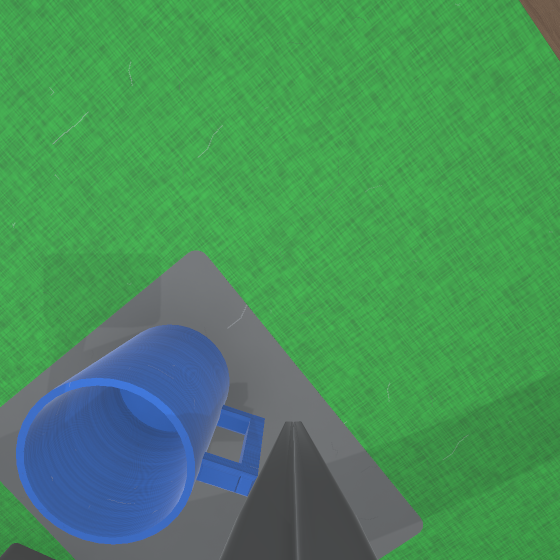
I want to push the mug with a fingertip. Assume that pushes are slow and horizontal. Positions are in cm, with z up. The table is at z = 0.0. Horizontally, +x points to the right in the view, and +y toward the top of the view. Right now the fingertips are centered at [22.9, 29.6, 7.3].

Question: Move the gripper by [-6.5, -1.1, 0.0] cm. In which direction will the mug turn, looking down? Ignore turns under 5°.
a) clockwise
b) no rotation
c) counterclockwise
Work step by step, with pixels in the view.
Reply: The push goes from [293, 431] to [156, 450].
In the view, it goes mostly left.
The center of mass is at [161, 409]. Projected to the push's height, it's at [130, 451].
The push's line passes through the center of mass.
Pushing left, through the center of mass, slides it with almost no turn.
Answer: b

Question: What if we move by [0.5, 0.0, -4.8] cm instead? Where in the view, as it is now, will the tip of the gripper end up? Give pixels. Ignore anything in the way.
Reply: [301, 384]

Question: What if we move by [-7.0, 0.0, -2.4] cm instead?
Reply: [164, 403]

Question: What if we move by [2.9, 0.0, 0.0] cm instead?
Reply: [356, 431]

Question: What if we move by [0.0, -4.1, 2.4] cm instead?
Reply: [294, 559]

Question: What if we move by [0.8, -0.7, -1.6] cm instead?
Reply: [309, 426]

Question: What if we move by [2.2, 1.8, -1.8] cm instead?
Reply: [337, 377]

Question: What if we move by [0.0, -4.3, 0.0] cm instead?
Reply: [293, 514]

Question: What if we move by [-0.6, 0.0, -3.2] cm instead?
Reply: [282, 397]
